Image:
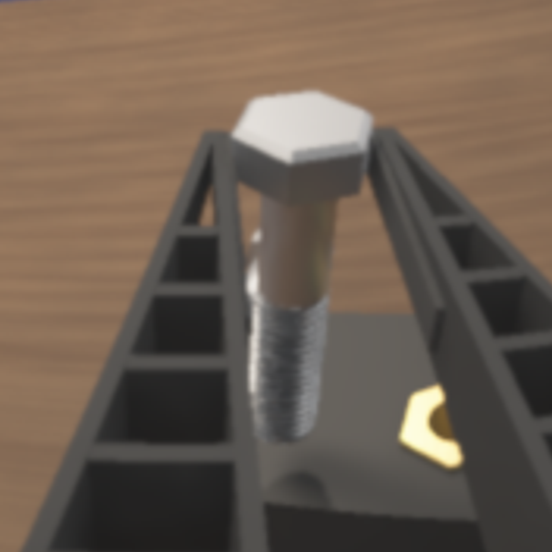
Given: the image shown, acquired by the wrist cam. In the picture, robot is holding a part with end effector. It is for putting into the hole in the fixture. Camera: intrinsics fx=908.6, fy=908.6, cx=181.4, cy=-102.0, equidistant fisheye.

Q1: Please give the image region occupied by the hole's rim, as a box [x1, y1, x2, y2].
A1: [426, 395, 495, 443]

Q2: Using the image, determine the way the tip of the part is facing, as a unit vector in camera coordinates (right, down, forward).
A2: [0.00, 0.97, 0.24]

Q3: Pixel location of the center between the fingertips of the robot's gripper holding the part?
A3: [298, 149]

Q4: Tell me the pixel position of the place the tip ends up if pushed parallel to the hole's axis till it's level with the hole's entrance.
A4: [287, 452]

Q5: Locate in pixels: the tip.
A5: [281, 422]

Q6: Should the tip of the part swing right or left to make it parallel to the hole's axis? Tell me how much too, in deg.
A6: 12° right

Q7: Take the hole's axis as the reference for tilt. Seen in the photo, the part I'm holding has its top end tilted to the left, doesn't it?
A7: No

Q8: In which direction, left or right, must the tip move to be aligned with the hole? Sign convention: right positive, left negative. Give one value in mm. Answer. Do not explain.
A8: +27

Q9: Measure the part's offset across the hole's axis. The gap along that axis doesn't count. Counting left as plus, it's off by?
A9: 27 mm

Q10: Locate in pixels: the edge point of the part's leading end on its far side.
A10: [281, 400]

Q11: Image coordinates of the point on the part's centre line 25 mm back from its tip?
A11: [292, 297]

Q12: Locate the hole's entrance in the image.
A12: [460, 418]
